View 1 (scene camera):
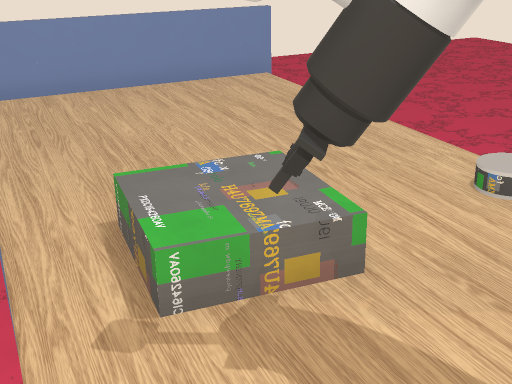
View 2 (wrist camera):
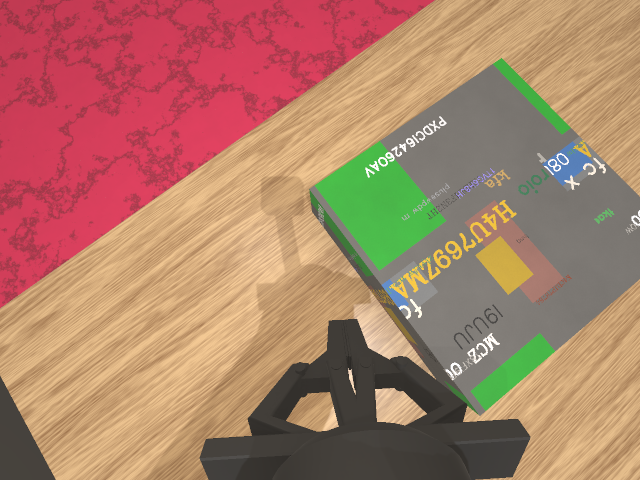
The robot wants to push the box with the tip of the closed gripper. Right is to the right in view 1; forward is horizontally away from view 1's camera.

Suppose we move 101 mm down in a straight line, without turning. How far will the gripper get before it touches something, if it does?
All the way
